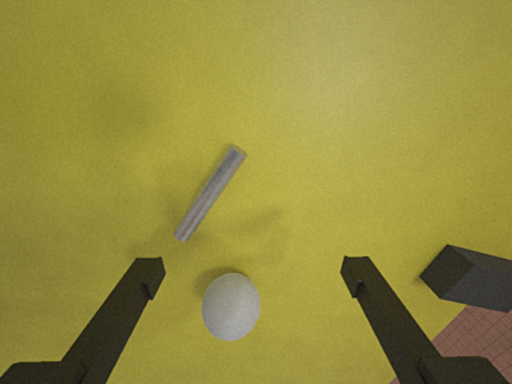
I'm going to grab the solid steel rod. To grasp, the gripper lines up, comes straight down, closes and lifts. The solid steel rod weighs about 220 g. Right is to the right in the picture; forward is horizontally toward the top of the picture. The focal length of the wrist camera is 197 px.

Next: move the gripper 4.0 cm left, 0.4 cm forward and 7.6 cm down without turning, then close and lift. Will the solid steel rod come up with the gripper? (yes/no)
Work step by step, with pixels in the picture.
Open fingertips: (153, 200) and (267, 199)
Their height above the table: 1.3 cm
Way in: clear.
The fingers overlap it by 0.6 cm from their tips.
They meet a corner or a slope.
That's too steep for friction to hold.
Answer: no
